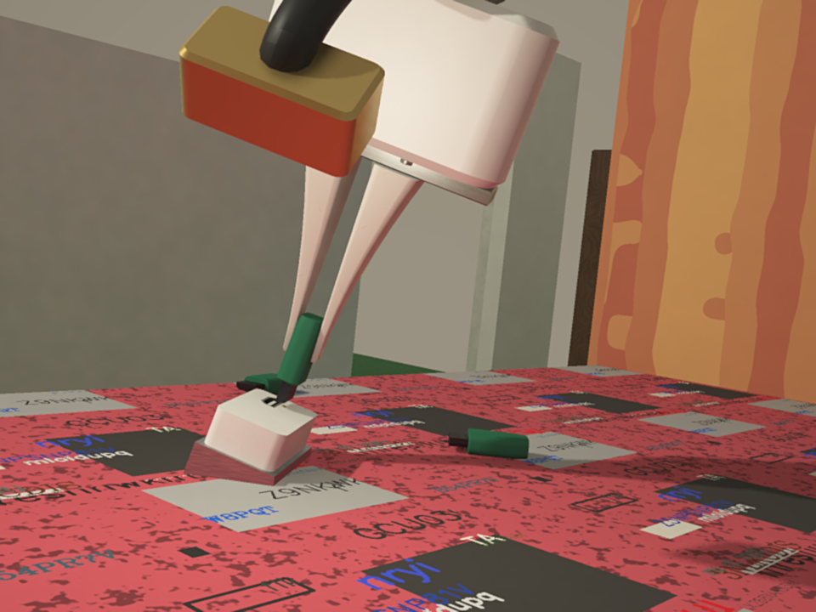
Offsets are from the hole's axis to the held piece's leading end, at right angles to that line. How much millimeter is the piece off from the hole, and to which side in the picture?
4.2 mm to the right
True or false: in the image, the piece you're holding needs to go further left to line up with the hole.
True
